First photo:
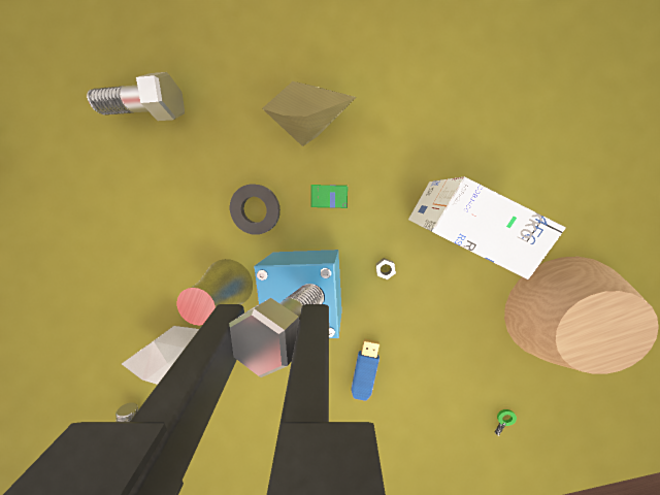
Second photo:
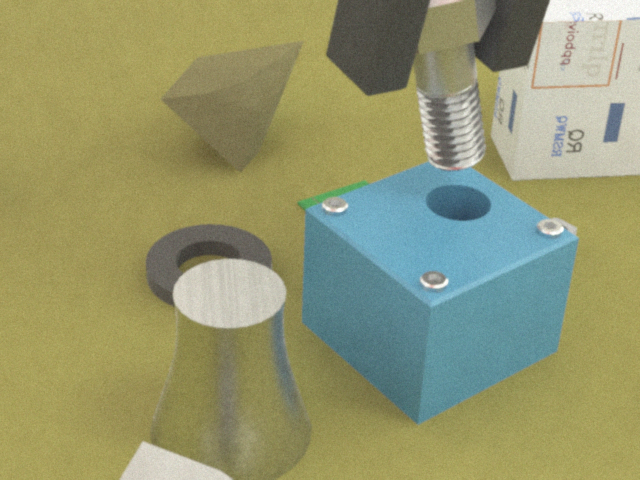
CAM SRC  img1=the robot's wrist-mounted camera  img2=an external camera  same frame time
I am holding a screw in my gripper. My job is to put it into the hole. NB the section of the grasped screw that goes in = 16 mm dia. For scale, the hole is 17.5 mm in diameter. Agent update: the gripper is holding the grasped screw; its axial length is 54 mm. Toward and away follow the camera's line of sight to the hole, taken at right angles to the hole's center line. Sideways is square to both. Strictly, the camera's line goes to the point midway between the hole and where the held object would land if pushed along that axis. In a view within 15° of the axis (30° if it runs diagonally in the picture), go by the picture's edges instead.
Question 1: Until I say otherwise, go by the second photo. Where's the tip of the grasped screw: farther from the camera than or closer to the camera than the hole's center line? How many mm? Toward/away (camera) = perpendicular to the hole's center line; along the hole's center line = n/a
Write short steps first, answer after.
The second photo: tip at (456, 153), hole at (458, 202)
The first photo: tip at (311, 296), hole at (311, 297)
Let g be the gap along the axis, d the offset away from the second photo's camera, and s the offset to the right in the second photo
s ≈ -2.0 mm
In the second photo it looks 12.7 mm out along the axis: 0.84 g + 0.54 d = 12.7
In the first photo it looks -0.6 mm out along the axis: 0.42 g - 0.85 d + 0.31 s = -0.6
Solving: g = 11.5 mm, d = 5.7 mm
Final answer: 5.7 mm farther
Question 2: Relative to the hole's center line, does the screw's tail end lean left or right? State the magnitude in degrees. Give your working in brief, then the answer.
Tip at (456, 153)
30 mm back along its center line: (443, 59)
If it were straight, that would be at (468, 51)
The difference has a component of 23.1 px left
At about 4.02 px/mm, that's 23.1 / 4.02 = 5.7 mm
Its tail end leans asin(5.7 / 30) = 11° that way, so its tip points right
Final answer: 11 degrees left
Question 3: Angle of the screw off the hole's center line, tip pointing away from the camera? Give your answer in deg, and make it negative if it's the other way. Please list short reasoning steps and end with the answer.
If it were straight, the screw would be seen about 59° from end-on
It's seen about 52° from end-on
Its tail end leans 59 - 52 = 7° closer to the camera, so its tip points farther from the camera
Final answer: 7
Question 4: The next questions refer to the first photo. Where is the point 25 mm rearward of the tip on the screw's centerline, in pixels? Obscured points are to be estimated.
(291, 314)
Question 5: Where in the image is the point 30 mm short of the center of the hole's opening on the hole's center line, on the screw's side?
(301, 320)
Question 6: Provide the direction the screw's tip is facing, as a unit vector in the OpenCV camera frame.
[0.33, -0.17, 0.93]
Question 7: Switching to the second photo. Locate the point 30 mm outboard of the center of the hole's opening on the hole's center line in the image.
(470, 103)
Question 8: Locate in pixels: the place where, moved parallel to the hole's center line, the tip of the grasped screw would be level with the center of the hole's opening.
(452, 190)
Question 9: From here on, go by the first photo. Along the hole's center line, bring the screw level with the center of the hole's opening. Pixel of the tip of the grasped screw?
(314, 288)
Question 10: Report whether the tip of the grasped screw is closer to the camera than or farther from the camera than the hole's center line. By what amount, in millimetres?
6.0 mm closer
